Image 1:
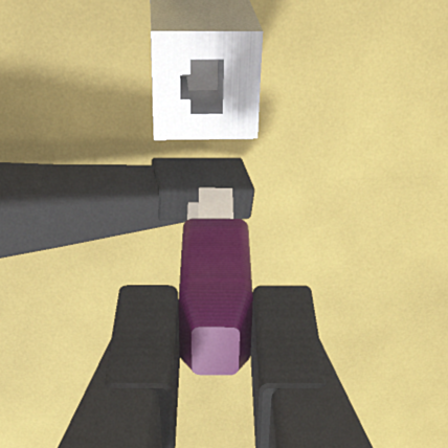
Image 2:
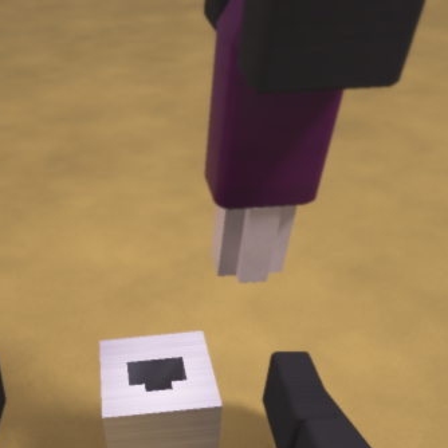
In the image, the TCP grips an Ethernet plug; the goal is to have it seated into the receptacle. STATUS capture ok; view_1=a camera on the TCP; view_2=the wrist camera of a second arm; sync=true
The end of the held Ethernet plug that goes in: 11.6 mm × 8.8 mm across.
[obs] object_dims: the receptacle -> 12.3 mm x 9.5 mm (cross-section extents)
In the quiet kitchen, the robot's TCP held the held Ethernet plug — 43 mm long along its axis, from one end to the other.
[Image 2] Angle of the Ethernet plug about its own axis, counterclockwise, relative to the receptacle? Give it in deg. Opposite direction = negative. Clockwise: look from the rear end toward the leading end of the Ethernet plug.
+1
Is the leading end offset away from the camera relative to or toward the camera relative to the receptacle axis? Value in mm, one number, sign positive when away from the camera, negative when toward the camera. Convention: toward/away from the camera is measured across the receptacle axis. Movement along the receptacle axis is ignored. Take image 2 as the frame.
+3.3
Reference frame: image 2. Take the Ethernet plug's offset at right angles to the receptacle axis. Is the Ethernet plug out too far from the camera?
Yes
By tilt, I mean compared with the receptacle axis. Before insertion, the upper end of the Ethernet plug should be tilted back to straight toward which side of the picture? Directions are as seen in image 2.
Left
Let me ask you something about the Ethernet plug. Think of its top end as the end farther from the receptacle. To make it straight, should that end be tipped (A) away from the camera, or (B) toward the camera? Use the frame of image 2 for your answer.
A
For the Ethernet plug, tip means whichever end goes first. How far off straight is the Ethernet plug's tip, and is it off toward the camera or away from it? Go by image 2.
4°, away from the camera
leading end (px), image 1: [215, 212]
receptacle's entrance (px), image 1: [206, 87]
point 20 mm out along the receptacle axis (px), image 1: [213, 123]
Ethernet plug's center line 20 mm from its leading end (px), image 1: [215, 268]
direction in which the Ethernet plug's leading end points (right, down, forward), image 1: [-0.01, -0.60, 0.80]
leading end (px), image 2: [245, 264]
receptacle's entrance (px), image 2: [156, 370]
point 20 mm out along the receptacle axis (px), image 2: [152, 295]
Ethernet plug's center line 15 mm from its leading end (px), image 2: [258, 188]
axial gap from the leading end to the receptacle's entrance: 24.8 mm
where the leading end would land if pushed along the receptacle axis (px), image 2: [235, 362]
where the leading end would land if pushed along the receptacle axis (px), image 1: [206, 160]
